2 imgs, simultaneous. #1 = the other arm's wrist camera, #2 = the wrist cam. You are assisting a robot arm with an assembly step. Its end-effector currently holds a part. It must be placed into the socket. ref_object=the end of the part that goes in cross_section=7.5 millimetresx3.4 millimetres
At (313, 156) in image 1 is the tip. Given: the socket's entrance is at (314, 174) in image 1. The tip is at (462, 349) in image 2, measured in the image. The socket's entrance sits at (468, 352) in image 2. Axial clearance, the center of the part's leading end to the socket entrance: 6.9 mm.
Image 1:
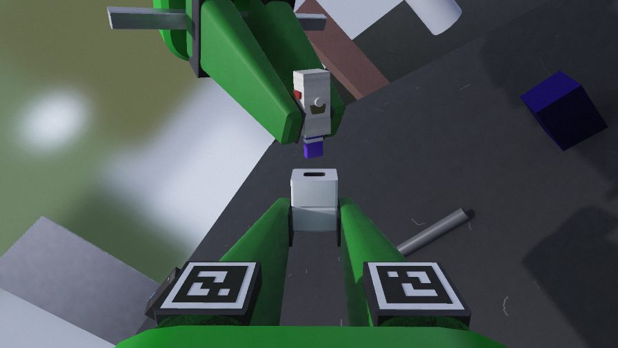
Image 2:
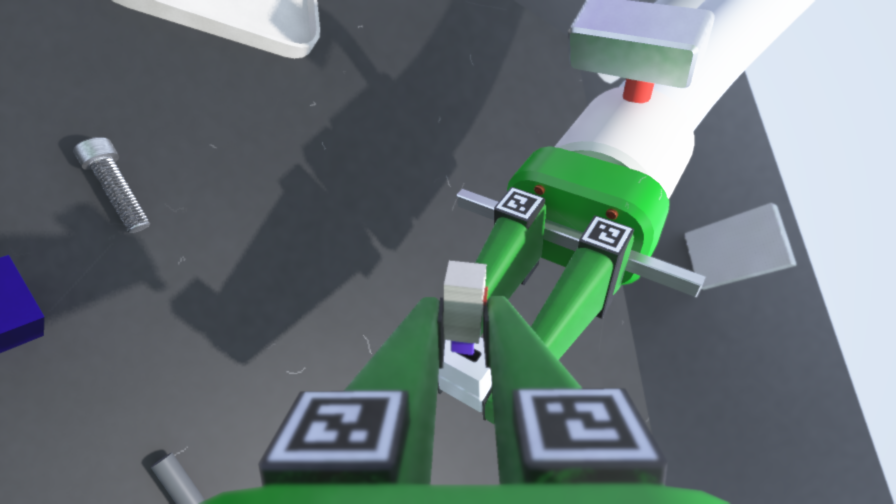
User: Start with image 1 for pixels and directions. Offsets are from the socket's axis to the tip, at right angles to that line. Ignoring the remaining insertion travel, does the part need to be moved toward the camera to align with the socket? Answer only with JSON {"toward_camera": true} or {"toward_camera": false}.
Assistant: {"toward_camera": true}
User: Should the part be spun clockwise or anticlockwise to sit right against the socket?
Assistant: clockwise
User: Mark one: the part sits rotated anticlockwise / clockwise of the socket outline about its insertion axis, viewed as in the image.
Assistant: anticlockwise
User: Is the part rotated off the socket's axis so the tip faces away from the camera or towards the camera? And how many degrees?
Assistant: 6° away
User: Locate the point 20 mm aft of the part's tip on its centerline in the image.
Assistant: (312, 109)
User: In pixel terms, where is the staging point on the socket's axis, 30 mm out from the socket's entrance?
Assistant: (313, 101)
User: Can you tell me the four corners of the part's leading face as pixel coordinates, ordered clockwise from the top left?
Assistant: (303, 156), (319, 153), (323, 155), (307, 159)
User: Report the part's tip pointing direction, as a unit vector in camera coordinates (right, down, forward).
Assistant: [0.03, 0.91, 0.42]
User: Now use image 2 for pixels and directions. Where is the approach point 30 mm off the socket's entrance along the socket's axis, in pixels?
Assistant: (465, 297)
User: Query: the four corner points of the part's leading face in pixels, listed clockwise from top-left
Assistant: (451, 344), (474, 346), (473, 355), (450, 352)
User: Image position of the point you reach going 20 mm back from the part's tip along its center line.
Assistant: (464, 308)
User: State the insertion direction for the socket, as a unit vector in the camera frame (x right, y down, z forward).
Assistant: [0.06, 0.70, 0.72]
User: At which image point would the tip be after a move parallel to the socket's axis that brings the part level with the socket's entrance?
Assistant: (463, 360)
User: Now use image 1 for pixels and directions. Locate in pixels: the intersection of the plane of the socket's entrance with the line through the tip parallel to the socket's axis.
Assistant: (313, 171)
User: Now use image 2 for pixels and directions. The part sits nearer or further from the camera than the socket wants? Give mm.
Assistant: Nearer, 3.1 mm.
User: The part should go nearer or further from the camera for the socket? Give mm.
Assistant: Further, 3.1 mm.
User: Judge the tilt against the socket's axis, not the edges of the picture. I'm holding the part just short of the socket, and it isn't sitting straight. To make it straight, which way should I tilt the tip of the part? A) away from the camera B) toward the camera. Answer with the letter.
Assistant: A
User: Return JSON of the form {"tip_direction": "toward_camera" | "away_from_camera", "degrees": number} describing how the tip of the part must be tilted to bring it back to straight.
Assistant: {"tip_direction": "away_from_camera", "degrees": 4}
